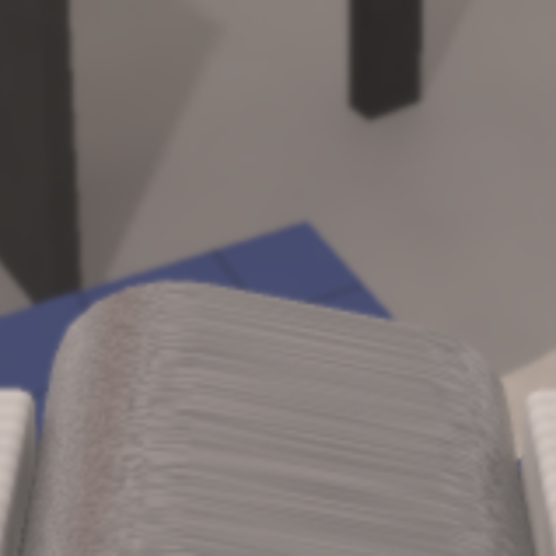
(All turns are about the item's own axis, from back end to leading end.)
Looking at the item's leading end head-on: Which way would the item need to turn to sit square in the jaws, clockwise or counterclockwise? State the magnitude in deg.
Clockwise, 14°
